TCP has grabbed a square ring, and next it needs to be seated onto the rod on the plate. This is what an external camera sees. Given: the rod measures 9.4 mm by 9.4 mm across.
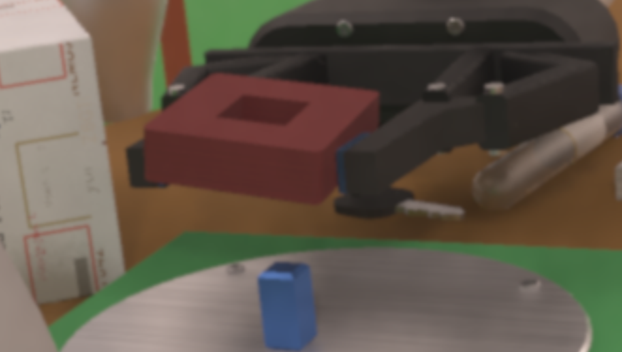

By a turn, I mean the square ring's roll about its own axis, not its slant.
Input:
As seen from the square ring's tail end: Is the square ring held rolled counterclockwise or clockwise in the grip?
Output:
counterclockwise
